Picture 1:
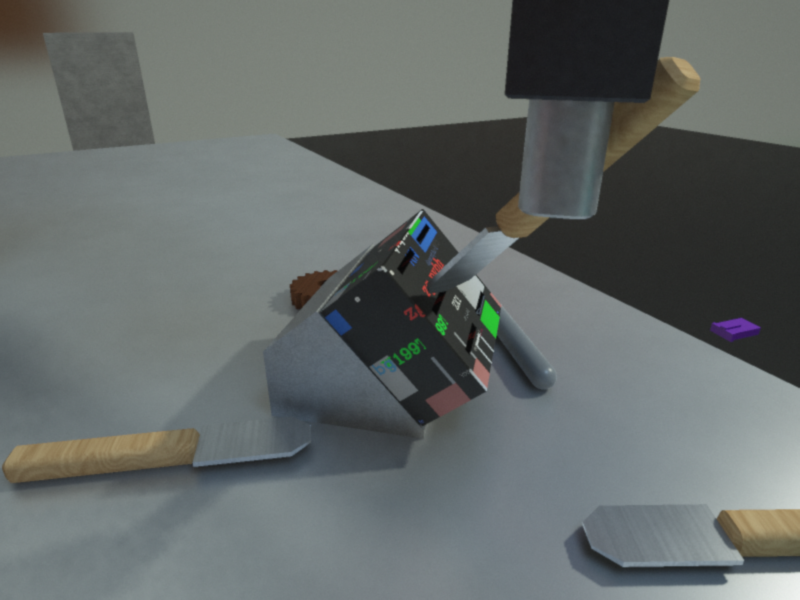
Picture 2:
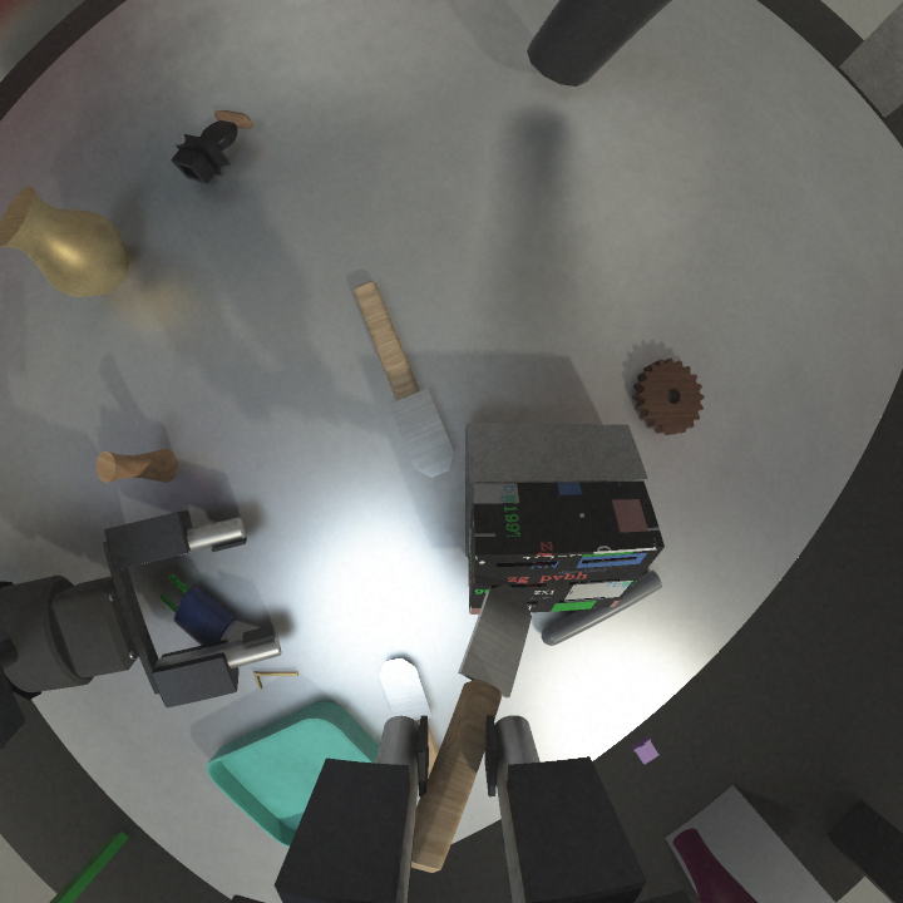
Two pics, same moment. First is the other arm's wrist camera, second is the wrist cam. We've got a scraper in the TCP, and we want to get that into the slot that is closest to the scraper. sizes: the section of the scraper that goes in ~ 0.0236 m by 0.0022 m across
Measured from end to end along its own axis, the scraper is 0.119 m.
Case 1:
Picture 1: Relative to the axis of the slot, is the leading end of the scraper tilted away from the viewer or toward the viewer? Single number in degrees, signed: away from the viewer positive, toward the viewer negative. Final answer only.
21
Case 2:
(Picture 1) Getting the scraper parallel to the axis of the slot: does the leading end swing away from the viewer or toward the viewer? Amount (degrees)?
toward, 21°
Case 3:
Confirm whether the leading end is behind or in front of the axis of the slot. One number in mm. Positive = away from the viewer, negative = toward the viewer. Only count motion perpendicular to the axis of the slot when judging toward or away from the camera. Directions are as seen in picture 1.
-4.0
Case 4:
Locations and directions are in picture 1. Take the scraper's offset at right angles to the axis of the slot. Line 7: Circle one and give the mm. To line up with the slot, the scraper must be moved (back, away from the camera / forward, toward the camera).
Back, away from the camera, 4.0 mm
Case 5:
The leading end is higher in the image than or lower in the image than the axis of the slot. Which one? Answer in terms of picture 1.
higher
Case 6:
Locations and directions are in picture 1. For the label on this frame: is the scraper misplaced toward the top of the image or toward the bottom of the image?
Top
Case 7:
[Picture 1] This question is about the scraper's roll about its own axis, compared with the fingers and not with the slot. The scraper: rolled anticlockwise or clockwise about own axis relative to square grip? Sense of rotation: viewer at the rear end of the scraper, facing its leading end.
clockwise
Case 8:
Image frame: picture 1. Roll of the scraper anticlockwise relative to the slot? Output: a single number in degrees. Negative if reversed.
-31
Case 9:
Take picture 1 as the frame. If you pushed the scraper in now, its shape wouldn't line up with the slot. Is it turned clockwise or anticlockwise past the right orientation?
It's turned clockwise past it.
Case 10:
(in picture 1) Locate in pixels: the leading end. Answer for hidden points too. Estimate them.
(438, 291)
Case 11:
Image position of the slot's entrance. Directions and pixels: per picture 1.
(439, 300)
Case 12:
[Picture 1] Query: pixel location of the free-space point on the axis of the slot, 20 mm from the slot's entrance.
(476, 275)
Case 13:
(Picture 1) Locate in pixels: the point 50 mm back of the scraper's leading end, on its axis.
(515, 222)
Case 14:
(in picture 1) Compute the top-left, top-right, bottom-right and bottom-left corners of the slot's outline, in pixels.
(441, 285), (446, 291), (436, 316), (431, 309)
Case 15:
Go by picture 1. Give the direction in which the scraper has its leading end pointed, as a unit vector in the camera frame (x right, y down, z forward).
[-0.49, 0.48, 0.73]
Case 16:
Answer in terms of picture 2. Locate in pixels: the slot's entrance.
(519, 586)
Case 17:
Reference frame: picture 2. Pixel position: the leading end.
(514, 589)
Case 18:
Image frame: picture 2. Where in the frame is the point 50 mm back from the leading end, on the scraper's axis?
(481, 693)
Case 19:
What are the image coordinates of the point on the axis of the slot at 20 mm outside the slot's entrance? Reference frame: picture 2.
(522, 628)
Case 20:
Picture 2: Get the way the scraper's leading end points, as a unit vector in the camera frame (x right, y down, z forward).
[0.32, -0.58, 0.75]
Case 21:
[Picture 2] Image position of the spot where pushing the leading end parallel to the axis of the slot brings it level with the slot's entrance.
(513, 582)
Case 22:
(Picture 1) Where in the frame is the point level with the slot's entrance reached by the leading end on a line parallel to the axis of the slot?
(431, 295)
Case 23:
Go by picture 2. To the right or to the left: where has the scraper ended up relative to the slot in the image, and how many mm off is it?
To the left, 2.3 mm
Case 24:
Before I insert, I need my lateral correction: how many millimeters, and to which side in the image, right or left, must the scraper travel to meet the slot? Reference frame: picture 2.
2.3 mm, right
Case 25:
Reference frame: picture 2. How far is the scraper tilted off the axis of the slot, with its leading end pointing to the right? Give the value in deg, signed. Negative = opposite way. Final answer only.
17
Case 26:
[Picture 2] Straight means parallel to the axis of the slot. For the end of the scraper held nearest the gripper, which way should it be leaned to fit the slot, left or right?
right
